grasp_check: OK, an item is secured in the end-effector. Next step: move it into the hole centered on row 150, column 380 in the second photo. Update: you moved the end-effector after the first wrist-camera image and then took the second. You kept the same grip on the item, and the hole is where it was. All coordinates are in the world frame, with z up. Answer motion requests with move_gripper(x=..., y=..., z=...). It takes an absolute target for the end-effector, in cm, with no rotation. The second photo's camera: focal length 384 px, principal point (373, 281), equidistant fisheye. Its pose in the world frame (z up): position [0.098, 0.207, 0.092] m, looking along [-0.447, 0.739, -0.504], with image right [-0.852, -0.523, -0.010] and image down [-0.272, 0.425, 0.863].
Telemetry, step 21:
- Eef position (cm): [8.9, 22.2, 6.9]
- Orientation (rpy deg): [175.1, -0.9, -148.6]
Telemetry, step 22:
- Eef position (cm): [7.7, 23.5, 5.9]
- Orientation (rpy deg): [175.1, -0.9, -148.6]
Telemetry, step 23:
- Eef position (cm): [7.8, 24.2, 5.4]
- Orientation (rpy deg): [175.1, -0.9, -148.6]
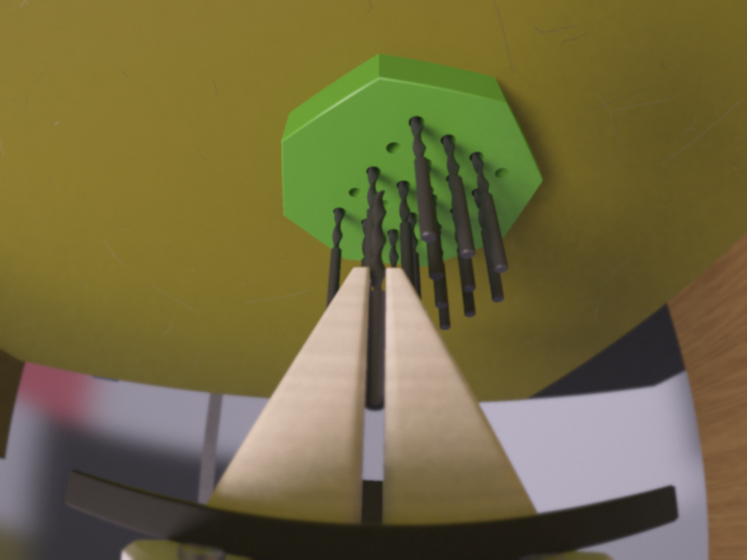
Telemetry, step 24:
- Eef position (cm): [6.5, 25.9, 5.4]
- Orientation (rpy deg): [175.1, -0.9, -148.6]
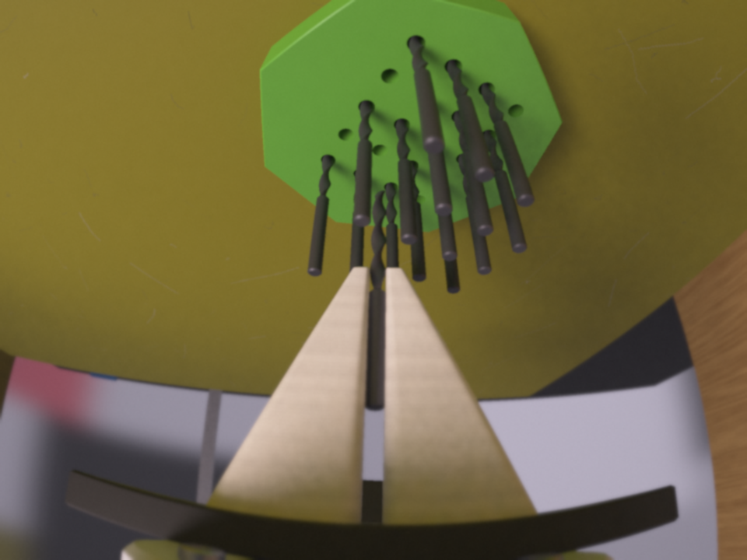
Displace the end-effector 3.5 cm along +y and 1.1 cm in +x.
move_gripper(x=7.6, y=29.4, z=5.4)
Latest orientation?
[175.1, -0.9, -148.6]
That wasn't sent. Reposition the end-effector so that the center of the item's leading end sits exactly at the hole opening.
move_gripper(x=6.3, y=26.1, z=3.5)
